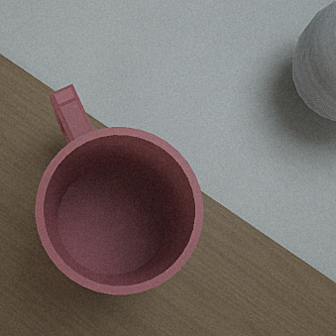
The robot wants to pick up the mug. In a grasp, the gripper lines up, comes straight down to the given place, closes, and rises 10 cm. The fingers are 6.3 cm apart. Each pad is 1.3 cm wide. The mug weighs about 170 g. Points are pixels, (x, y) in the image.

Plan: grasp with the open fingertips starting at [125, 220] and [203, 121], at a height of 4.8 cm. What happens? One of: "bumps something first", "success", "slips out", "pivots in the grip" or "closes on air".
success
